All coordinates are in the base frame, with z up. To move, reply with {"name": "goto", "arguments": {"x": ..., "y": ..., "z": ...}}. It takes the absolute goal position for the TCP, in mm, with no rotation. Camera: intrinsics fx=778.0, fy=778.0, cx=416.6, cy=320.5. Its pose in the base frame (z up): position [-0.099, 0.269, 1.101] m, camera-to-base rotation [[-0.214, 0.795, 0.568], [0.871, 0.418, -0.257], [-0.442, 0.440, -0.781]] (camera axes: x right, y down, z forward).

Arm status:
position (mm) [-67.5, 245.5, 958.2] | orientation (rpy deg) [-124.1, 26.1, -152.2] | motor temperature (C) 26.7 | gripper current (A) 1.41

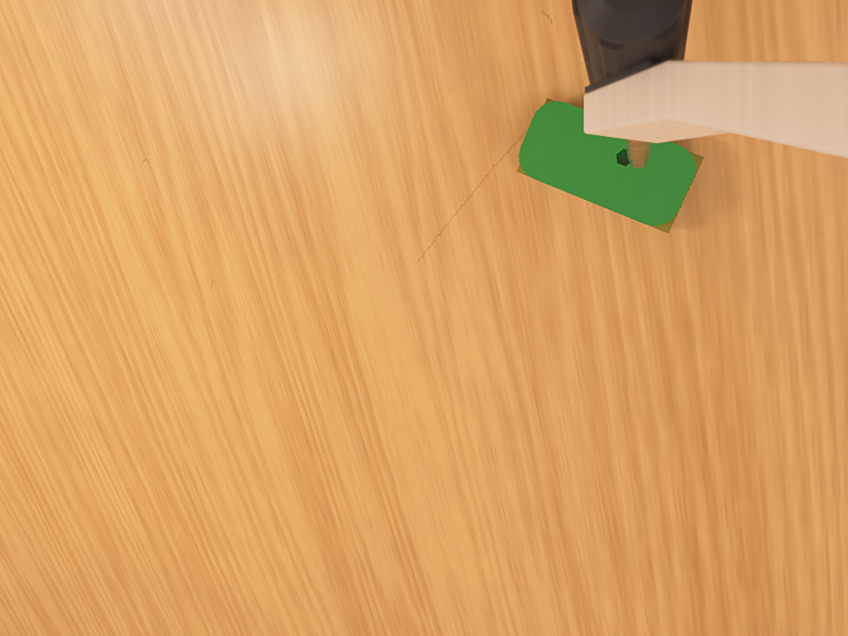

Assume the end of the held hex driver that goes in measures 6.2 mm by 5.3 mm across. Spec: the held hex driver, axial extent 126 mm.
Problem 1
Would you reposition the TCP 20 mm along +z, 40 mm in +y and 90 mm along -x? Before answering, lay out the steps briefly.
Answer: Now at [-67.5, 245.5, 958.2]
Move by [-90.0, 40.0, 20.0]
x: -67.5 - 90.0 = -157.5
y: 245.5 + 40.0 = 285.5
z: 958.2 + 20.0 = 978.2
=> {"name": "goto", "arguments": {"x": -157.5, "y": 285.5, "z": 978.2}}
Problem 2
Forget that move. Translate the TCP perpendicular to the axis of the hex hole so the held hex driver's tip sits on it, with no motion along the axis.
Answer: {"name": "goto", "arguments": {"x": -69.0, "y": 235.8, "z": 957.6}}
